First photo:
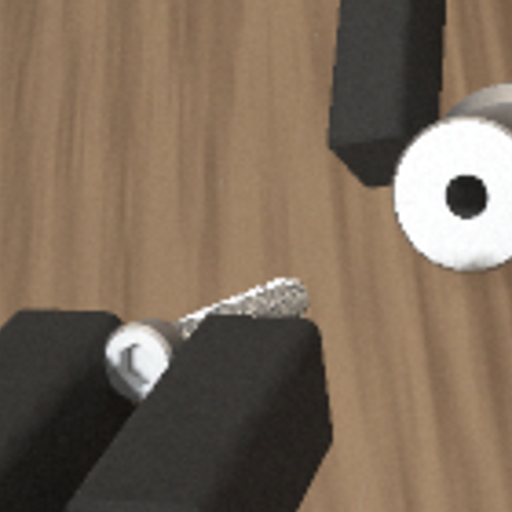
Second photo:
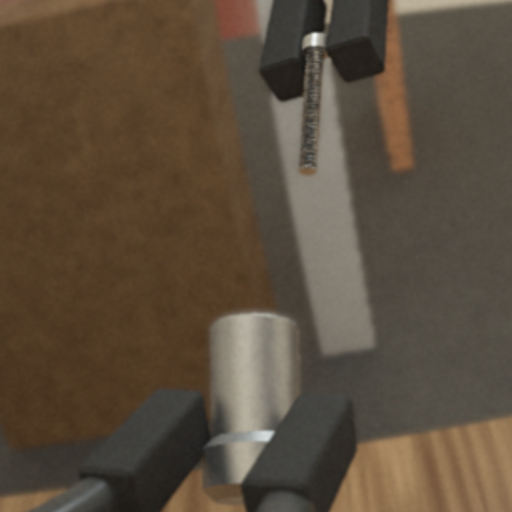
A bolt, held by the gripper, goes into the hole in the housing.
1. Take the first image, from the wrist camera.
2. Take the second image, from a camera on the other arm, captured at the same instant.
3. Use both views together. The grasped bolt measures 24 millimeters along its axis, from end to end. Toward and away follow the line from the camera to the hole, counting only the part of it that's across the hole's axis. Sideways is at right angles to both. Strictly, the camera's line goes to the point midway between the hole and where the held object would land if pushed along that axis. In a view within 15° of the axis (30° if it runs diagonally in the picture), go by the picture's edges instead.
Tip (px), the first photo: [290, 298]
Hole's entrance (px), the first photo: [466, 196]
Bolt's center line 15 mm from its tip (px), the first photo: [198, 338]
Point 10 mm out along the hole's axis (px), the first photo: [435, 212]
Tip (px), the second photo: [307, 171]
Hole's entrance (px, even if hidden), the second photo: [254, 326]
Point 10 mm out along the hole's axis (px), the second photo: [253, 258]
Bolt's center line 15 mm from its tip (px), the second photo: [313, 85]
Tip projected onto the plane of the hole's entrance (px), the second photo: [310, 326]
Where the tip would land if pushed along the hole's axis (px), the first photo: [385, 247]

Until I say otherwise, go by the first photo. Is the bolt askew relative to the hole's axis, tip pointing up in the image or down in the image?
Down

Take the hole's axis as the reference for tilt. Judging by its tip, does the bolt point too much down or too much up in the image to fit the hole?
down

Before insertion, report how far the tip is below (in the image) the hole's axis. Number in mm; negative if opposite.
+0.6

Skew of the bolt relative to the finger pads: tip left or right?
Right

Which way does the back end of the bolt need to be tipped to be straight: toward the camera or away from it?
The back end needs to be tipped toward the camera.

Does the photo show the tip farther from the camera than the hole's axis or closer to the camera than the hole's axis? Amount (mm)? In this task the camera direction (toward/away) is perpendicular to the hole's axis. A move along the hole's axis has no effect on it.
7.9 mm farther

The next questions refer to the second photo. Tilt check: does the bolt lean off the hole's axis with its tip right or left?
Left

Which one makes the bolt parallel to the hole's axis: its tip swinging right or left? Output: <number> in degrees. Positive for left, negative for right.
-3
